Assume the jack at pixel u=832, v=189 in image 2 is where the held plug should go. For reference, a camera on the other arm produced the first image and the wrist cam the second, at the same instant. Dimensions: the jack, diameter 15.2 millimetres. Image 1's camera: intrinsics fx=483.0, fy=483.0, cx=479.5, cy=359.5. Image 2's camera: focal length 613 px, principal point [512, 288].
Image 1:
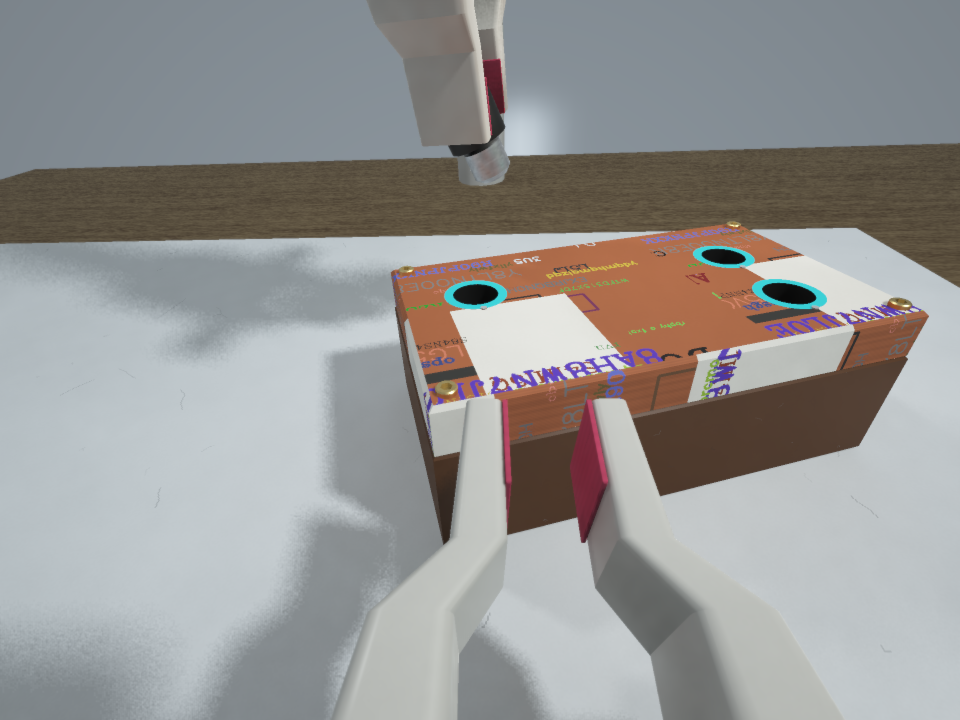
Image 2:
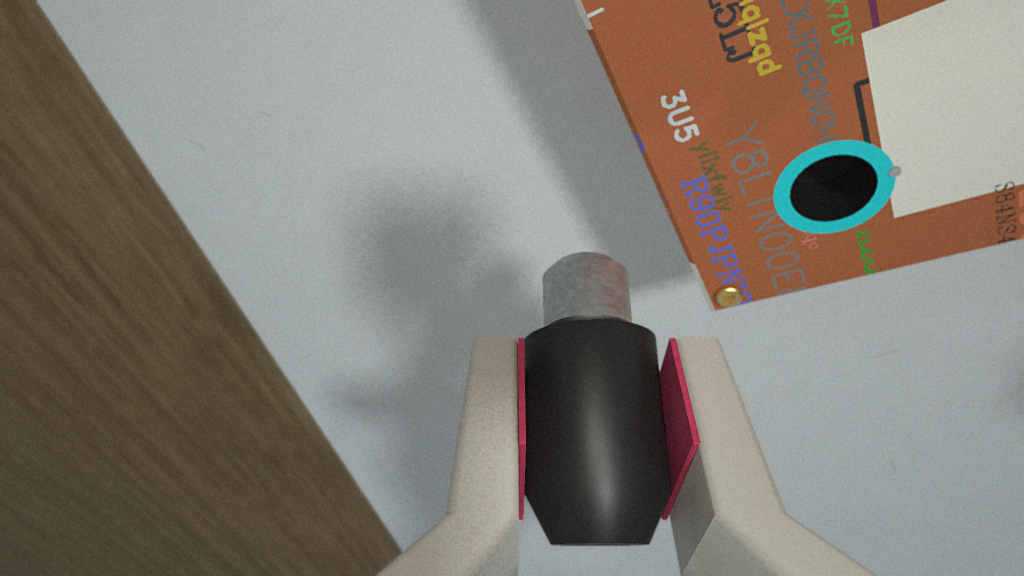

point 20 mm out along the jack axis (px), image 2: [858, 256]
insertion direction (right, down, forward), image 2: [0.17, -0.67, 0.72]
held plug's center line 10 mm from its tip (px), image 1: [483, 151]
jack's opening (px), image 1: [475, 294]
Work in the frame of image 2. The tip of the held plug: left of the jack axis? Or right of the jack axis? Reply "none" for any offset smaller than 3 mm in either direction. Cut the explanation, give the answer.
left
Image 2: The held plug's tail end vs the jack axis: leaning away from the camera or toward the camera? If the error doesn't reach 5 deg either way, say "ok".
away
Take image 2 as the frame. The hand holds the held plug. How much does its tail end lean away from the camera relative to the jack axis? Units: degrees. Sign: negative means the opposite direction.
24.5
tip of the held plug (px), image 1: [495, 176]
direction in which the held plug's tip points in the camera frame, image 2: [0.00, -0.91, 0.41]
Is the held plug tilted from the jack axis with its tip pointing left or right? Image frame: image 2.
left
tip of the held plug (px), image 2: [584, 265]
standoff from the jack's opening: 0.0268 m
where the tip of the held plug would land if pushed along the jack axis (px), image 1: [496, 244]
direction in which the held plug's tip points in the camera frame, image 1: [0.44, 0.70, 0.55]
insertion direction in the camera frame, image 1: [0.04, 0.82, 0.57]
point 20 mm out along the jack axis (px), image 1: [473, 236]
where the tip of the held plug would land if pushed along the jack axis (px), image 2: [595, 180]
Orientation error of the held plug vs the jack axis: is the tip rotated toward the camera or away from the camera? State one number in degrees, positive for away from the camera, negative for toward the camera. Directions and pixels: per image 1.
3.5
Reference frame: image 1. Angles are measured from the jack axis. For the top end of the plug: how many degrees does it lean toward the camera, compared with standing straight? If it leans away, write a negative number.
+3.5°
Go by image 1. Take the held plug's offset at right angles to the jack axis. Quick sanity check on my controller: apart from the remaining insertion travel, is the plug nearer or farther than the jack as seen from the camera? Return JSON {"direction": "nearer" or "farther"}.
{"direction": "farther"}
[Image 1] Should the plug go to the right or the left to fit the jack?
It should go to the left.
